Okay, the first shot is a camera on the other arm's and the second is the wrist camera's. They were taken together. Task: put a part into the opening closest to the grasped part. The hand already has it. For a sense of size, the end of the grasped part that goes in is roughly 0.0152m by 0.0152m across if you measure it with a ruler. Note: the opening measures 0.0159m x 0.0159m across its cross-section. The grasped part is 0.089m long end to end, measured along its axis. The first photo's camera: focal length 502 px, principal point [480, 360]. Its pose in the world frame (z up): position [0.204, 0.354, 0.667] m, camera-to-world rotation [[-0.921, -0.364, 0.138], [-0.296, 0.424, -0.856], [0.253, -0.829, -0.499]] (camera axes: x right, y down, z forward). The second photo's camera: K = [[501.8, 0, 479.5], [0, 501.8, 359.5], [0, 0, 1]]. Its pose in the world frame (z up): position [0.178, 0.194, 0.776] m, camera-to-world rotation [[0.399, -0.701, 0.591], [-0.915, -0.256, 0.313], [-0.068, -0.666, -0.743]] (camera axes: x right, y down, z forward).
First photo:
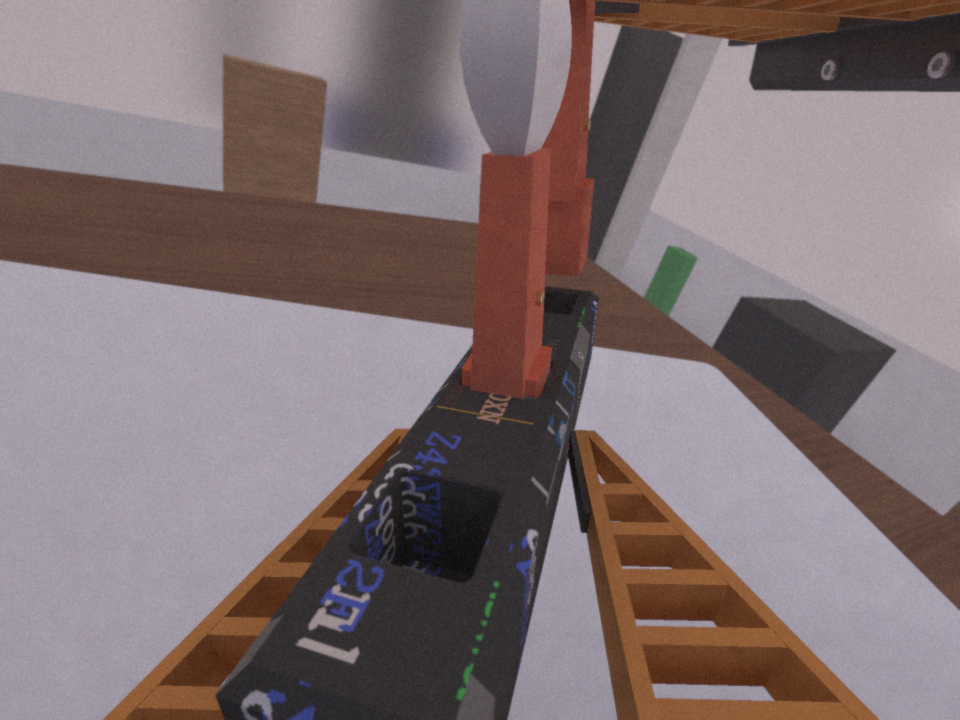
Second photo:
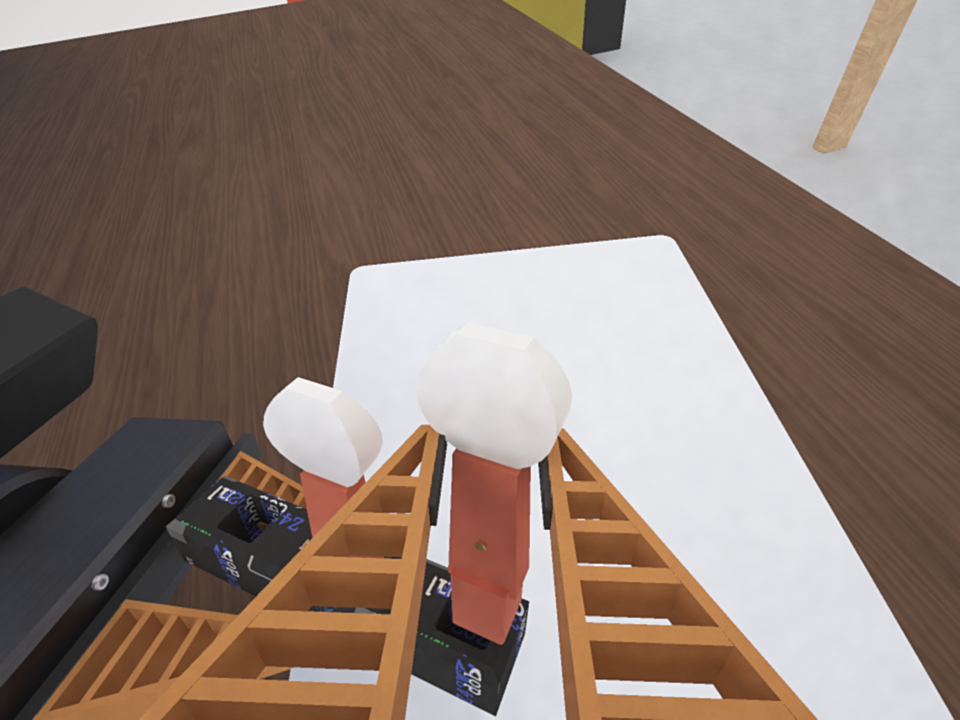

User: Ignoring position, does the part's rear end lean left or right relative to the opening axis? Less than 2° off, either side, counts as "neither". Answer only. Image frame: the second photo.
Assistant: neither

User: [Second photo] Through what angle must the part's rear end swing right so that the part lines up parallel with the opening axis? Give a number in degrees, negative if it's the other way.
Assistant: 1

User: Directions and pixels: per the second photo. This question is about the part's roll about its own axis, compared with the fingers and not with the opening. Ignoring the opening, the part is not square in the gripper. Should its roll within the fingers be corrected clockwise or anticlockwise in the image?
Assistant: Anticlockwise

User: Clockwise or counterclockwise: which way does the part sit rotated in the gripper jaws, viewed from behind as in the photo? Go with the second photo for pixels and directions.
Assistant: Clockwise

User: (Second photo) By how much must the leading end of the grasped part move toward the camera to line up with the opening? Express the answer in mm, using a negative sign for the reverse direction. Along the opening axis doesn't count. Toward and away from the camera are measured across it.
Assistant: -3.3

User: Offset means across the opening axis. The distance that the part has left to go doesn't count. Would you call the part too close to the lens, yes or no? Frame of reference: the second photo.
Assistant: Yes

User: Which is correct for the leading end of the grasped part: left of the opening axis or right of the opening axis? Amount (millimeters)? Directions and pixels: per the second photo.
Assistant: right, 4.9 mm

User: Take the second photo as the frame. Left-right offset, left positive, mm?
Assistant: -4.9 mm

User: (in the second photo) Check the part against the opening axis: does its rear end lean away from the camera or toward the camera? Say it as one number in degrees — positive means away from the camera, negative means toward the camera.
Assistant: 2

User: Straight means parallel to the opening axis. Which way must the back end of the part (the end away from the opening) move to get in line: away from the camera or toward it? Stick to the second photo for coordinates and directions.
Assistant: Toward it
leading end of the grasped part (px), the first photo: [555, 265]
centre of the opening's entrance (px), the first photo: [545, 300]
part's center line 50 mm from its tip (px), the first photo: [568, 53]
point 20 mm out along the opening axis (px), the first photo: [551, 227]
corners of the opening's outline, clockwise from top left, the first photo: [523, 288], [577, 294], [570, 314], [510, 307]
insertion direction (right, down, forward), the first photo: [-0.02, 0.89, 0.46]
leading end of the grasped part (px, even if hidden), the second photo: [487, 610]
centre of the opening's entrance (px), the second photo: [470, 613]
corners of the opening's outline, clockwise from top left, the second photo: [457, 580], [505, 600], [485, 651], [434, 627]
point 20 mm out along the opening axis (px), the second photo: [471, 574]
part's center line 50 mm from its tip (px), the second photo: [491, 485]
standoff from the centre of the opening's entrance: 8.3 mm
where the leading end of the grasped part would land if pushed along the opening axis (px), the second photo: [487, 625]
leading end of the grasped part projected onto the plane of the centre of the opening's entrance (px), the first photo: [553, 294]

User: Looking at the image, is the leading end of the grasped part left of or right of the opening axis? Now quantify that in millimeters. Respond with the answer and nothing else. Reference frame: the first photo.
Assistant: right, 2.0 mm

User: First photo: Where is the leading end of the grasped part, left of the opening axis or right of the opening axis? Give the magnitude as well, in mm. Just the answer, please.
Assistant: right, 2.0 mm
